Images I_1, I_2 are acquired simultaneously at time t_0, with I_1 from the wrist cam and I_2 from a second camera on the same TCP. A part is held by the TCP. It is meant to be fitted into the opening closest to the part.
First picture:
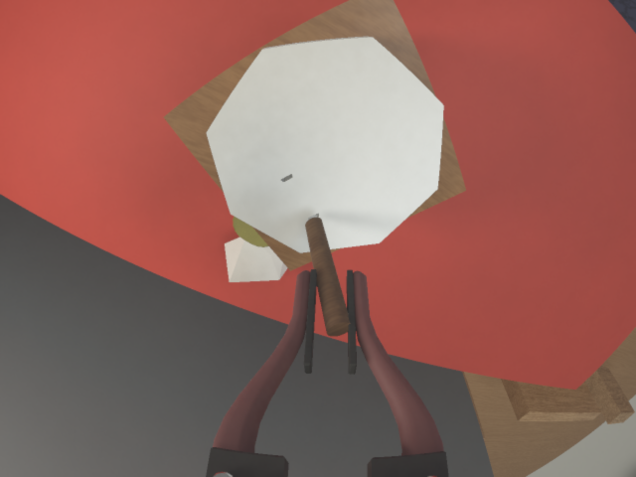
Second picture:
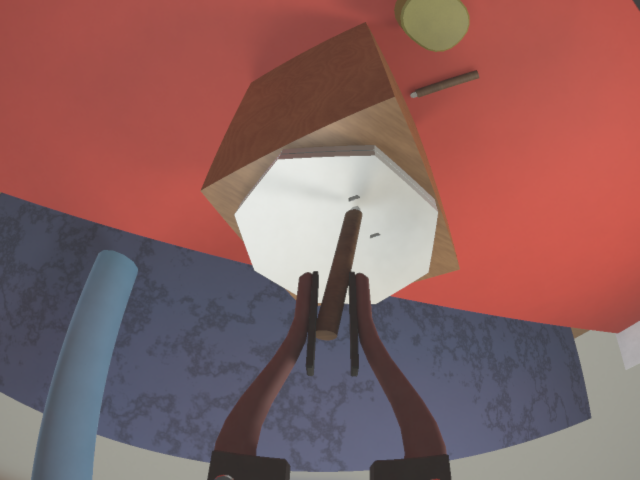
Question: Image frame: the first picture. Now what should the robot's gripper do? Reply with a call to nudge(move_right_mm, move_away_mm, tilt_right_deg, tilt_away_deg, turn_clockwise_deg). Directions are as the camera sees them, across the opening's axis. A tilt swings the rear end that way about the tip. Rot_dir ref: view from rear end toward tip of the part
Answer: nudge(1.0, 2.4, -5, 2, 0)
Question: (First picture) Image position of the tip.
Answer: (312, 216)
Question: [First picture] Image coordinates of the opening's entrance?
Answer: (314, 217)
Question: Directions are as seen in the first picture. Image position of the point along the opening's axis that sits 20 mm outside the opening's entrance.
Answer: (316, 246)
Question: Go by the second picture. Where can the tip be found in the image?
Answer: (355, 207)
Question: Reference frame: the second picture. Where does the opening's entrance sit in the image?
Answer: (353, 198)
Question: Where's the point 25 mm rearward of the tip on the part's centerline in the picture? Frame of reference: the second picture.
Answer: (345, 249)
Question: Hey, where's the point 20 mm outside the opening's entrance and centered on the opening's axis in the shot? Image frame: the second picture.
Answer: (350, 229)
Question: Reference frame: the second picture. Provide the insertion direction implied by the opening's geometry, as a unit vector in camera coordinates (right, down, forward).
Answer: [0.12, -0.66, 0.74]
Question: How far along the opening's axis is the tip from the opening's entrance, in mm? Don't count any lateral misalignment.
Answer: 3.0 mm
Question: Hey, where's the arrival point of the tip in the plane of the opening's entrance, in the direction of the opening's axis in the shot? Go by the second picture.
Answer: (355, 202)
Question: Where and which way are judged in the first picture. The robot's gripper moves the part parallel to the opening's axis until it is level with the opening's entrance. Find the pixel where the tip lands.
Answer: (311, 212)
